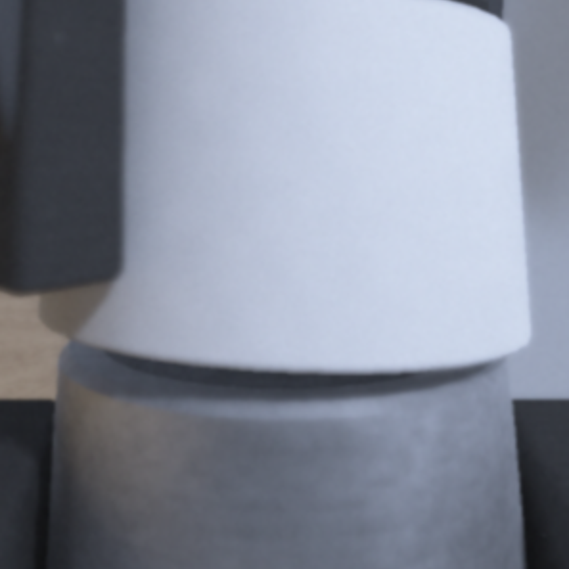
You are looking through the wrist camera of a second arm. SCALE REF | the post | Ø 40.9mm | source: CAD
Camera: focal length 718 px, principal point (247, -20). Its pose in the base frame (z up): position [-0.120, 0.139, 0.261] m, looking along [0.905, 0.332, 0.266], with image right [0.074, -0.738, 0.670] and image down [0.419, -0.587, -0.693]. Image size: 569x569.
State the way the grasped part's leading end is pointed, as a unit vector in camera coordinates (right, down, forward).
[-0.04, 0.96, -0.28]
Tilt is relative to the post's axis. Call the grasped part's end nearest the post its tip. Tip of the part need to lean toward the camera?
No
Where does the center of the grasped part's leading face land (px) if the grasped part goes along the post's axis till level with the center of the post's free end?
(279, 334)
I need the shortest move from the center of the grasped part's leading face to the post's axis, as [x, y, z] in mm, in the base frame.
[0.0, 0.0, 0.0]
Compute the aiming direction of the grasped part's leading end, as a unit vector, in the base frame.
[0.15, -0.63, -0.76]
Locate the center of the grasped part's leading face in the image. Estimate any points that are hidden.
(279, 315)
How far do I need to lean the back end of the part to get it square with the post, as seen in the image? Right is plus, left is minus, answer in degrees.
-2°
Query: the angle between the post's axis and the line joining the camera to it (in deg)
78
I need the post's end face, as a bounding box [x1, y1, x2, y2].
[69, 296, 496, 401]
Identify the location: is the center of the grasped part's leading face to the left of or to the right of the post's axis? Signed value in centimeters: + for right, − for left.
0.00
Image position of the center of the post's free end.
(279, 334)
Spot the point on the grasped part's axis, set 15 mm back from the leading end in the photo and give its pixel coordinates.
(283, 154)
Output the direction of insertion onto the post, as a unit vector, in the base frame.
[0.19, -0.65, -0.73]
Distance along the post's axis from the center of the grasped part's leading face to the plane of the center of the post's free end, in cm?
0.17 cm
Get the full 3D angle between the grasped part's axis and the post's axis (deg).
3
